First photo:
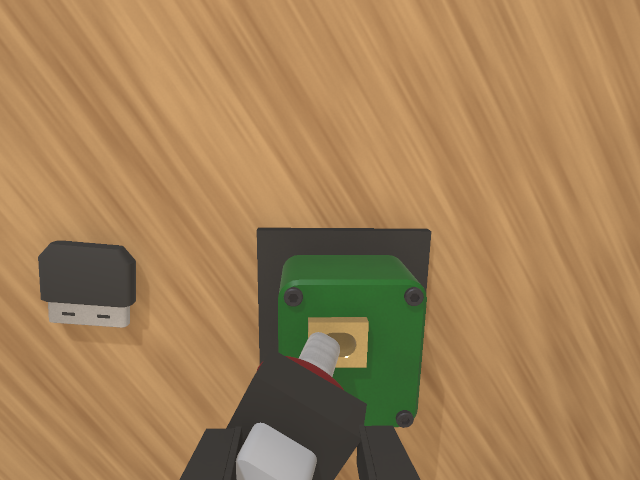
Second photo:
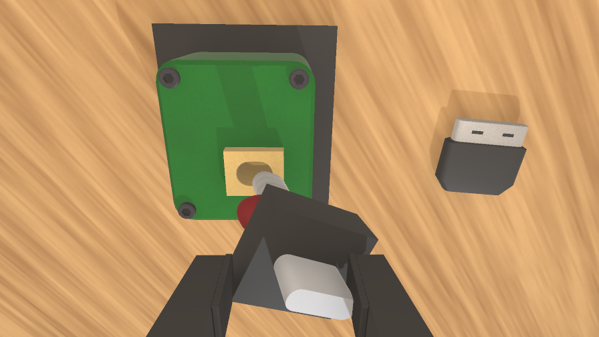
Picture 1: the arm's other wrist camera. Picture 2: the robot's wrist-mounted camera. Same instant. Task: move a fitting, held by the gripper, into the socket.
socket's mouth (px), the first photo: (337, 345)
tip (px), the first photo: (324, 345)
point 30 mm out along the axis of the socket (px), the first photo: (347, 399)
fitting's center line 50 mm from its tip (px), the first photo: (280, 455)
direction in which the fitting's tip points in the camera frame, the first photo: [0.20, -0.23, 0.95]
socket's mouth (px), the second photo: (254, 174)
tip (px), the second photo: (268, 183)
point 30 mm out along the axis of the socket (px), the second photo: (243, 218)
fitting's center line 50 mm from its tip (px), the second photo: (310, 277)
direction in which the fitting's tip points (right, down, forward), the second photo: [-0.27, -0.38, 0.89]
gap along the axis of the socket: 3.2 mm
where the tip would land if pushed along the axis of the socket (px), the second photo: (268, 179)
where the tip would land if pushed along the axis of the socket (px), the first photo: (323, 340)

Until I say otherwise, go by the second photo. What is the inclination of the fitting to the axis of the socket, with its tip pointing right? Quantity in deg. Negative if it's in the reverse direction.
-14

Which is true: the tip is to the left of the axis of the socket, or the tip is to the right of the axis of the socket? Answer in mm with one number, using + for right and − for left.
5.3

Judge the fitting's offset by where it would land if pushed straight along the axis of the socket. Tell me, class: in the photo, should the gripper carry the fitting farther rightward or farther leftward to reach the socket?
It should carry it farther leftward.

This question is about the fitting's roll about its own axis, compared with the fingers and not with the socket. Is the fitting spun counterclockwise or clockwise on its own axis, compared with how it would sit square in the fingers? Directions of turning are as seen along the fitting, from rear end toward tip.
clockwise

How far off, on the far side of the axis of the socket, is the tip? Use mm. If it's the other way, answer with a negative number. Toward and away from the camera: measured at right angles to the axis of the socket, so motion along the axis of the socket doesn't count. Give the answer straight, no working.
0.8

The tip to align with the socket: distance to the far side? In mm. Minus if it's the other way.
-0.8

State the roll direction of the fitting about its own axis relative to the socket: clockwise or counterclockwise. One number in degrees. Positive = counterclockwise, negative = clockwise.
-26

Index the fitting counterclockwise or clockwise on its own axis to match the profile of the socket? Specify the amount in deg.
counterclockwise, 26°

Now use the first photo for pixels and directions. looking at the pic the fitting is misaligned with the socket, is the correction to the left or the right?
to the right

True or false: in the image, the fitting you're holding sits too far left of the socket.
True
